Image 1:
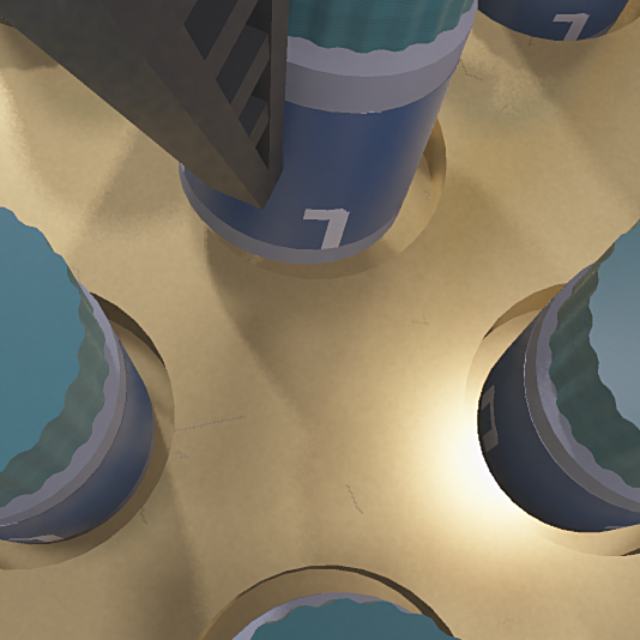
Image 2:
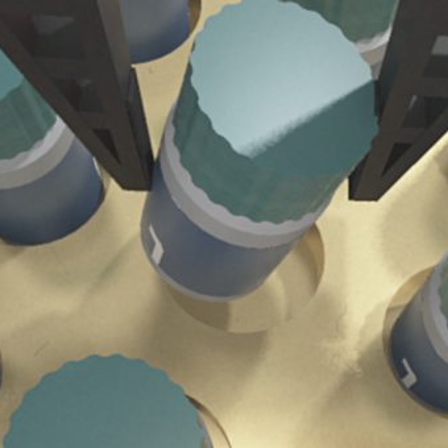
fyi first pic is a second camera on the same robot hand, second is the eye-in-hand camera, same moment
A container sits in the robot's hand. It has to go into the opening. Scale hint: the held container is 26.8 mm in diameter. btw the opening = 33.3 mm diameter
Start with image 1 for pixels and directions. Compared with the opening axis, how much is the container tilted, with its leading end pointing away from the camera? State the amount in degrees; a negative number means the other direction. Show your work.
If it were straight, the container would be seen about 25° from end-on
It's seen about 41° from end-on
Its rear end leans 41 - 25 = 16° away from the camera, so its leading end points toward the camera
So: -16
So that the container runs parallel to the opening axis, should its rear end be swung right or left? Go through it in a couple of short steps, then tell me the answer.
Leading end at (291, 180)
20 mm back along its center line: (319, 53)
If it were straight, that would be at (294, 92)
The difference has a component of 21.9 px right
At about 10.02 px/mm, that's 21.9 / 10.02 = 2.2 mm
Its rear end leans asin(2.2 / 20) = 6° that way, so its leading end points left
So: Left
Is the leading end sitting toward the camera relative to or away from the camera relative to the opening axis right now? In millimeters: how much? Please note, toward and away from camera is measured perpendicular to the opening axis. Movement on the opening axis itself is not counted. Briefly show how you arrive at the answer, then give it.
Image 1: leading end at (291, 180), opening at (315, 154)
Image 2: leading end at (208, 239), opening at (242, 254)
Let g be the gap along the axis, d the offset away from image 1's camera, and s the offset to the right in image 1
s ≈ -2.8 mm
In image 1 it looks -3.4 mm out along the axis: 0.46 g + 0.89 d + 0.02 s = -3.4
In image 2 it looks -6.6 mm across the axis (right is positive): 0.95 d + 0.32 s = -6.6
Solving: g = 4.3 mm, d = -6.0 mm
So: Toward, 6.0 mm
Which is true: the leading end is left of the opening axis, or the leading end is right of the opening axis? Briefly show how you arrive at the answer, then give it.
Leading end at (291, 180), opening at (315, 154)
Gap along the axis ≈ 4.6 mm
Pushed straight in, it lands at (290, 197)
Its miss has a component of 22.1 px left
Scale that way ≈ 8.03 px/mm
Offset = 22.1 / 8.03 = 2.8 mm
So: Left
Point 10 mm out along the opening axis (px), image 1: (319, 114)
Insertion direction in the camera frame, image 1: [-0.06, 0.27, 0.96]
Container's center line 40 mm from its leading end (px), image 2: (278, 106)
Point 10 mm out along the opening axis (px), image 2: (243, 229)
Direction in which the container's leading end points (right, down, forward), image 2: [-0.31, 0.22, 0.93]
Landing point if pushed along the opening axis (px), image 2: (209, 250)
